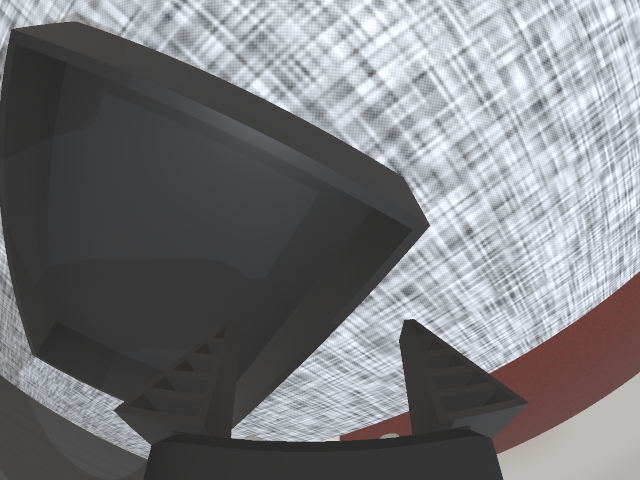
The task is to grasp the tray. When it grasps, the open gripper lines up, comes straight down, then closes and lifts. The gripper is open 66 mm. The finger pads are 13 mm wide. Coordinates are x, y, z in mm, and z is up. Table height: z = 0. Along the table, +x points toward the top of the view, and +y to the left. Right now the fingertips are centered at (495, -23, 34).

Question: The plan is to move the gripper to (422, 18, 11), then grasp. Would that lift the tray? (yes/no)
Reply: yes

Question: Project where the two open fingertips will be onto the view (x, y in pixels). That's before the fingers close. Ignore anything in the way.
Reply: (202, 373) and (306, 377)
